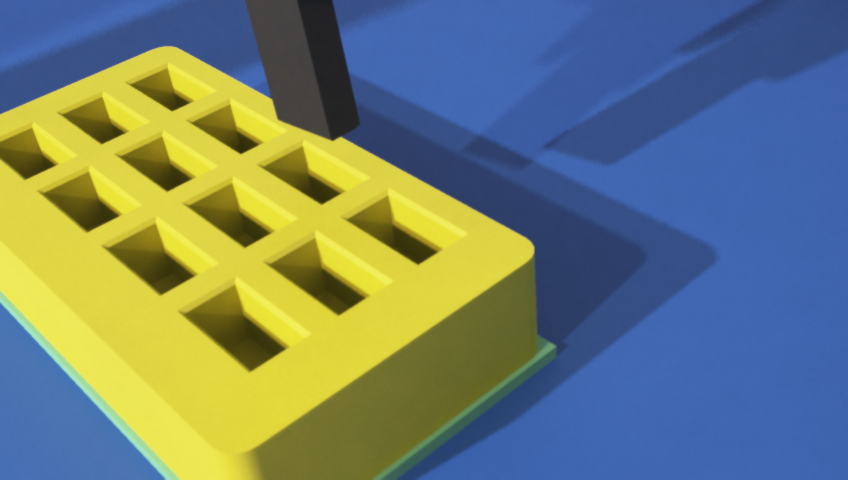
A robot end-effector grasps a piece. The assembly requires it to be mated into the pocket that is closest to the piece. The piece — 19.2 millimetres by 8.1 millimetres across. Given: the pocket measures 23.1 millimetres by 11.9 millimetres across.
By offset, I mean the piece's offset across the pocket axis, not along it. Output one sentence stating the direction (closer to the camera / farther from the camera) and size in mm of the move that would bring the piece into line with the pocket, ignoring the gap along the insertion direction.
Move it 2.1 mm farther from the camera.
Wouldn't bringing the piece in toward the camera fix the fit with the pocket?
No
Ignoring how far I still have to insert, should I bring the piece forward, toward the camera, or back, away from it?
I should bring it back.
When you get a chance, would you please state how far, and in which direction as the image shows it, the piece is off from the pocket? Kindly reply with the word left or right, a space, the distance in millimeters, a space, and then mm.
right 3.4 mm
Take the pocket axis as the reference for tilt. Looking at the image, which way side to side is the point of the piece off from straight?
Right
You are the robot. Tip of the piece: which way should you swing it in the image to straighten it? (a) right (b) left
b
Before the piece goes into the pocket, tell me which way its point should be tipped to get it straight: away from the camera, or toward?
Away
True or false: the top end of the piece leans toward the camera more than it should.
False
